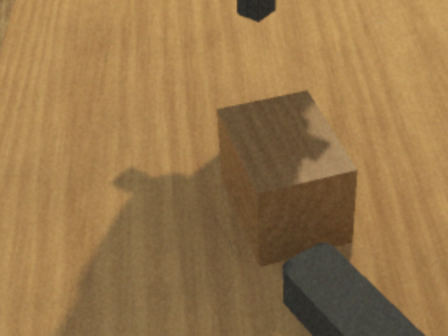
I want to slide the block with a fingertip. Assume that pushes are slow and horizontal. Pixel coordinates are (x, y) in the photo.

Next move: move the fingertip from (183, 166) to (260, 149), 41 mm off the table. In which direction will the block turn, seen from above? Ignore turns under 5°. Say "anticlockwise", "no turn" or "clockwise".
no turn
